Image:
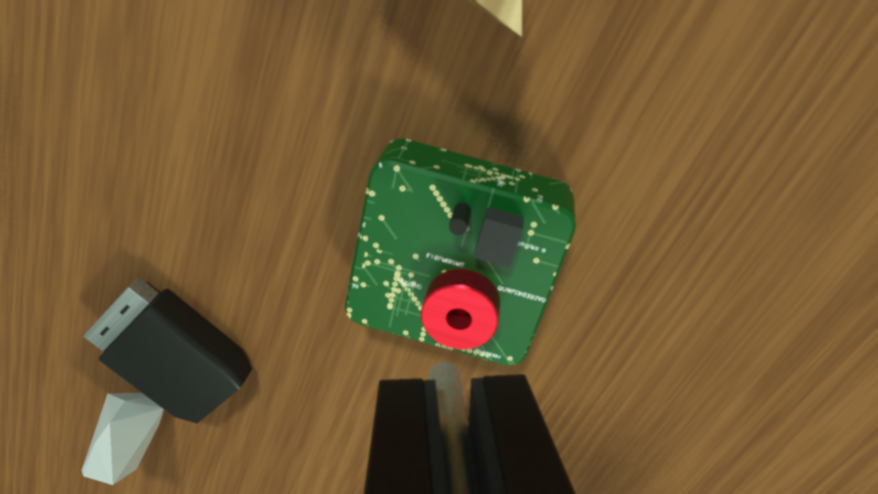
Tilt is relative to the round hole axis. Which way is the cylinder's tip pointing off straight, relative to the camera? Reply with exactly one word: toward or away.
away

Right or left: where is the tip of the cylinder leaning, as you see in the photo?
left

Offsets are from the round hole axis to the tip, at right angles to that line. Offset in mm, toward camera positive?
4 mm

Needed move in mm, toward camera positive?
-4 mm

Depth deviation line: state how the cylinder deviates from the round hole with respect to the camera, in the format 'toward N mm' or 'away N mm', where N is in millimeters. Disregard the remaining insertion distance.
toward 4 mm
